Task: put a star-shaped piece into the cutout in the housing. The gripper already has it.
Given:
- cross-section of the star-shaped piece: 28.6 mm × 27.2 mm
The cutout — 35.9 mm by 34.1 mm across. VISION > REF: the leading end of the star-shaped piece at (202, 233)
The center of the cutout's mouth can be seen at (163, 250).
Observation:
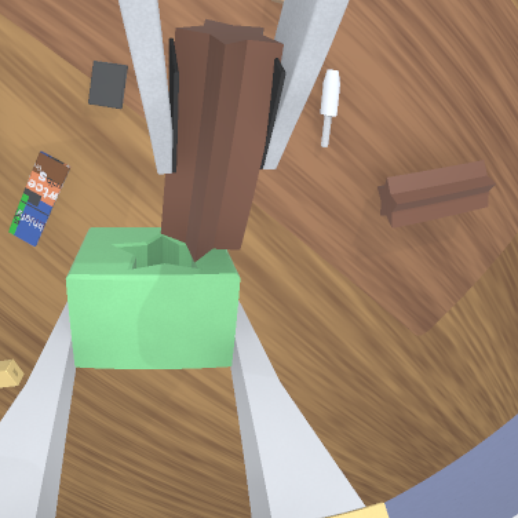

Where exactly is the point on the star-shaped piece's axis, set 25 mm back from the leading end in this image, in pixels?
(211, 175)
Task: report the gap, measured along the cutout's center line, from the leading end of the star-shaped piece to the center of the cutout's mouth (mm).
6.5
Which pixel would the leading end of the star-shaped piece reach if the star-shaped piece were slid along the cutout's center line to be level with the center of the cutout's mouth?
(201, 250)
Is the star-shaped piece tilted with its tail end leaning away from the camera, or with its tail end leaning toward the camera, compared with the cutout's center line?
toward
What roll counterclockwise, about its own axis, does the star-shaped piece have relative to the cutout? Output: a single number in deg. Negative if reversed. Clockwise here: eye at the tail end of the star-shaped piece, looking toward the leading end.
+21
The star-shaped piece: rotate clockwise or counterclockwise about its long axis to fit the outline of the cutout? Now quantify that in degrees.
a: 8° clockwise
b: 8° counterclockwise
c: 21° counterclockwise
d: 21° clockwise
d
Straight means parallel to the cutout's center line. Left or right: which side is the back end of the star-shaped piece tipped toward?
Right
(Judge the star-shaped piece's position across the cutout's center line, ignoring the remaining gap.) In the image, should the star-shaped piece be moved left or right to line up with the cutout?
Left
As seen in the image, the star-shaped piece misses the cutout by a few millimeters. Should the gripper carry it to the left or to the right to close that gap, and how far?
To the left, 13.8 mm
